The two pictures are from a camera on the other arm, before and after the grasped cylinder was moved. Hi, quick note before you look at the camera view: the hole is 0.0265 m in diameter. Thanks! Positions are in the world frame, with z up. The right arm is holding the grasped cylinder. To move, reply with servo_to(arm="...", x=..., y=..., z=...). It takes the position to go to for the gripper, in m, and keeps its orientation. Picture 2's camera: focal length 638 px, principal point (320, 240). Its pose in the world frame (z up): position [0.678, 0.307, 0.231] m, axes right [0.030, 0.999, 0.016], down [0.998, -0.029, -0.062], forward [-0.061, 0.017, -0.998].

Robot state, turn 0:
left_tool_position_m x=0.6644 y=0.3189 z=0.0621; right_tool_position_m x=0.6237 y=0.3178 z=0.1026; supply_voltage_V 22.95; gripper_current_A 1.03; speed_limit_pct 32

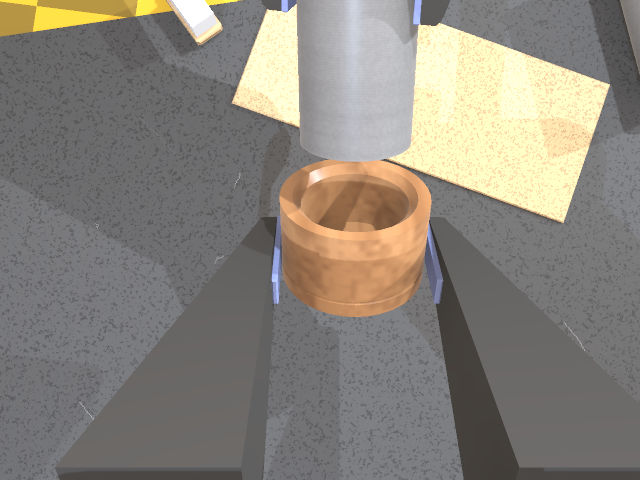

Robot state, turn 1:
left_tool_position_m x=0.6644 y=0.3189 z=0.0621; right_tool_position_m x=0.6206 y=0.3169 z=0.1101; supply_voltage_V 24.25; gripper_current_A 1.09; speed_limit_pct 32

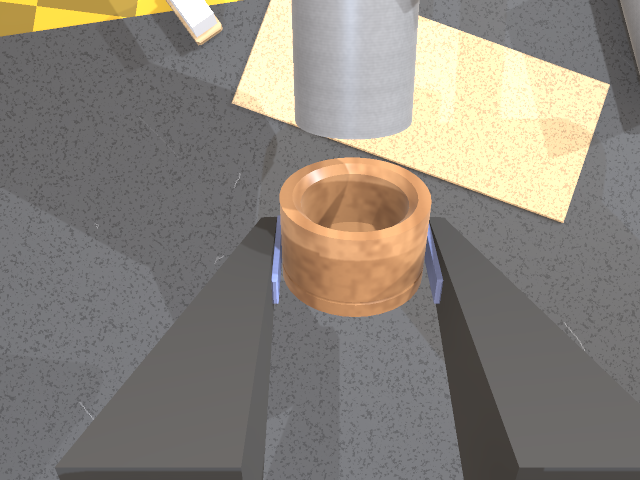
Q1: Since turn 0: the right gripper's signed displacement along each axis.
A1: x=-0.0031 y=-0.0009 z=0.0075
